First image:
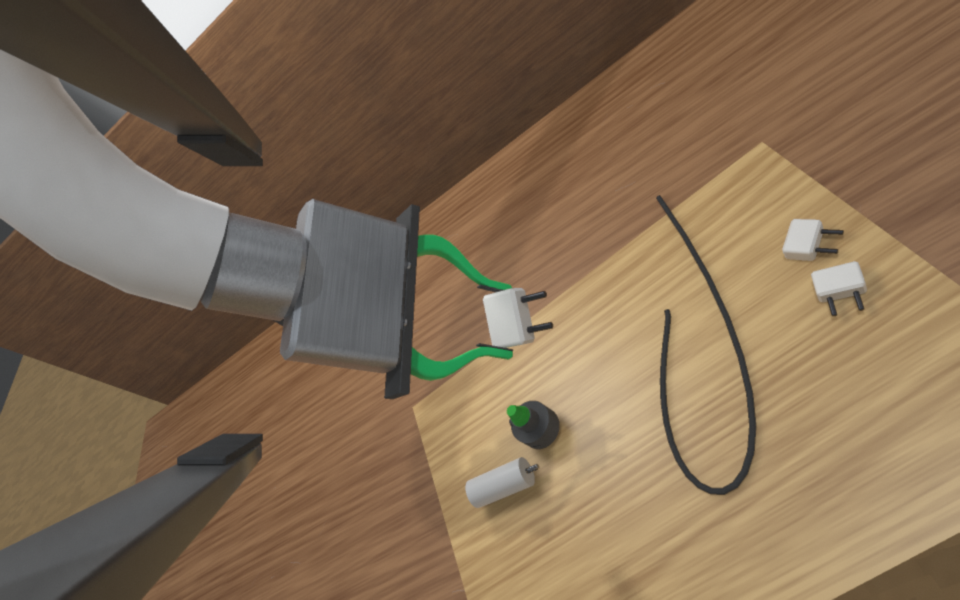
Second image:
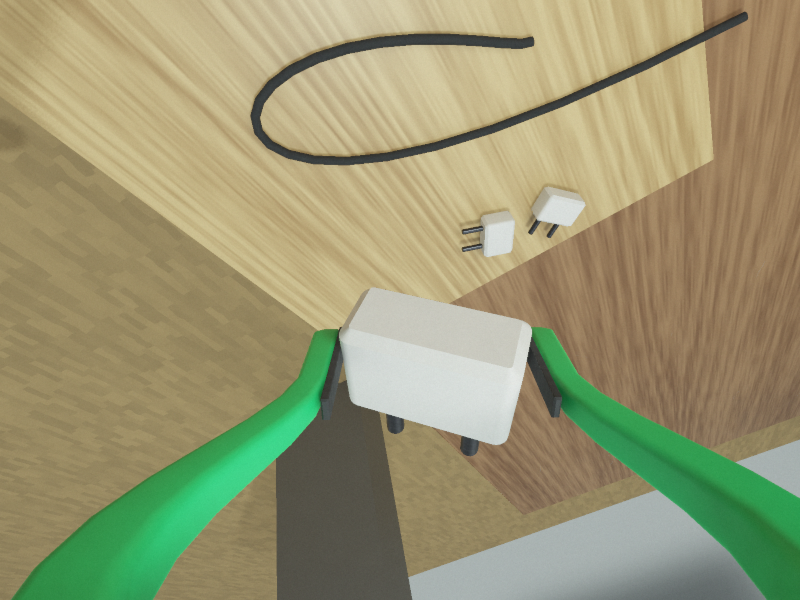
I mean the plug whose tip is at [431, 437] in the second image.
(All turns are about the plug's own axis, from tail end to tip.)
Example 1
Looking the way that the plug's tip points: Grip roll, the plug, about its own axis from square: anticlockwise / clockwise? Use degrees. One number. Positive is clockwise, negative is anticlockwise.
19
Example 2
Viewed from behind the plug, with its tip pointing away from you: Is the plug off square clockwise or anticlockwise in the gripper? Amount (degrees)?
clockwise, 19°
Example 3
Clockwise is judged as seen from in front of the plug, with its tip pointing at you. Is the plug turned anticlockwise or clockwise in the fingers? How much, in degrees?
anticlockwise, 19°
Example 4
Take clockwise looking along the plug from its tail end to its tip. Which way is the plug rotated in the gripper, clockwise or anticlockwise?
clockwise
